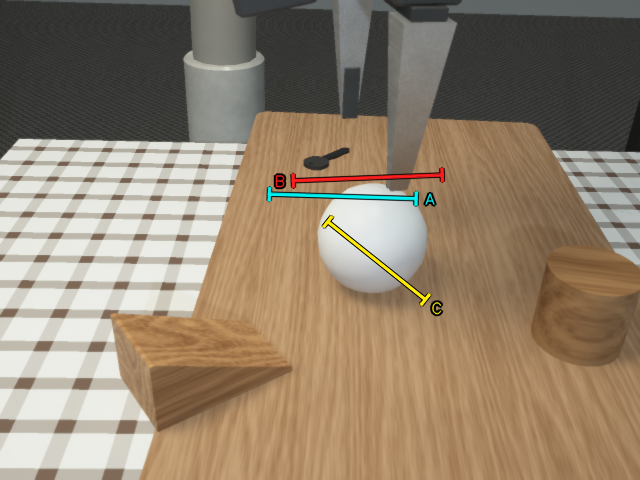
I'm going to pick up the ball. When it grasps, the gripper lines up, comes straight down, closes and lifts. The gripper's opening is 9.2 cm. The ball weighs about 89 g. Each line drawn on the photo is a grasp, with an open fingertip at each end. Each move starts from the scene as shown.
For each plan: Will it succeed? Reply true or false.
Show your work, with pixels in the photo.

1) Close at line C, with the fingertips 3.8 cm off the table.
Open fingertips: [327, 221] and [425, 299]
Way in: a finger hits the ball at [334, 199].
Answer: false

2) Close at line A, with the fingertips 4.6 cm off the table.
Open fingertips: [269, 194] and [416, 198]
Way in: clear.
The fingers overlap it by 1.0 cm from their tips.
They only catch its edge, so the first finger pushes it aside.
Answer: false
